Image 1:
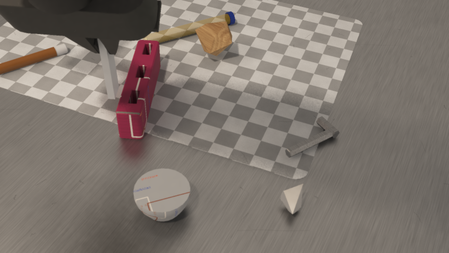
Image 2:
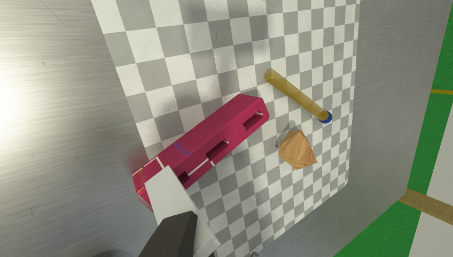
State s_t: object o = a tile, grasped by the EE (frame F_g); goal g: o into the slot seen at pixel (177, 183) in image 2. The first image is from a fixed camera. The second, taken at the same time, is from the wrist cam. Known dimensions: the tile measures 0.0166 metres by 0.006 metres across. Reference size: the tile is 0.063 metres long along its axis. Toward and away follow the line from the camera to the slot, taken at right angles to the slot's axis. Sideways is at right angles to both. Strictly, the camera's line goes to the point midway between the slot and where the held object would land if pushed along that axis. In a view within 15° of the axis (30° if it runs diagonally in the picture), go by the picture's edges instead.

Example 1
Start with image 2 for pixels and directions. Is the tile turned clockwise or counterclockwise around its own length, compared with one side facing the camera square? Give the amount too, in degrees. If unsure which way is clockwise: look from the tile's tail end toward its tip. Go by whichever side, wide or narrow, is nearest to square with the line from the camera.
counterclockwise, 13.0 degrees
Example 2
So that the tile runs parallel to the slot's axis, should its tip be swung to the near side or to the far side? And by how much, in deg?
near side, 0.8 degrees
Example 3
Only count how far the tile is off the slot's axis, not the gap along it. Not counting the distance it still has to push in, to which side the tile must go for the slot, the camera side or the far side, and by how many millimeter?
To the far side, 15.6 mm.
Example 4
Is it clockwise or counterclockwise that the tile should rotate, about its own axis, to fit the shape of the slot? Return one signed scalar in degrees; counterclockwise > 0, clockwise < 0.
0.0
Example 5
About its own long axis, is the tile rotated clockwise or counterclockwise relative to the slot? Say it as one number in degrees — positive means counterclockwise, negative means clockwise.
0.0
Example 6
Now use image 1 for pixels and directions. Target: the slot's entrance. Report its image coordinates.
(134, 96)
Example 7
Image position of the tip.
(113, 92)
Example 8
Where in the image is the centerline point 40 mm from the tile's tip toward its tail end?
(107, 55)
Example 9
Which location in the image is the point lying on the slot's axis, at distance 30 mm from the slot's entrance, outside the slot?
(131, 69)
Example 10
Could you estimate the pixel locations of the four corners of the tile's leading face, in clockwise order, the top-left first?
(112, 86), (119, 86), (115, 99), (108, 99)
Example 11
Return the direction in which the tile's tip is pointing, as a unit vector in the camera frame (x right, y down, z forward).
[-0.02, 0.72, 0.70]
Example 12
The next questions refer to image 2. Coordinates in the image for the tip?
(159, 177)
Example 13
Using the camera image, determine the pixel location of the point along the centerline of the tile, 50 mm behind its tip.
(186, 232)
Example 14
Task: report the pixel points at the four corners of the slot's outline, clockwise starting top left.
(162, 189), (185, 171), (190, 178), (168, 196)
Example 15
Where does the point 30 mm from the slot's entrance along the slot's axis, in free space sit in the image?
(193, 209)
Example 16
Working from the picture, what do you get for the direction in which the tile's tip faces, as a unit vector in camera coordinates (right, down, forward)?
[-0.50, -0.24, 0.83]
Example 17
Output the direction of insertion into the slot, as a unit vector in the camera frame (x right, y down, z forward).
[-0.52, -0.24, 0.82]
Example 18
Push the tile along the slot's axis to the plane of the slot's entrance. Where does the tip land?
(156, 172)
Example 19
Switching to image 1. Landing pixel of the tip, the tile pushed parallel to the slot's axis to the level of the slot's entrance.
(114, 98)
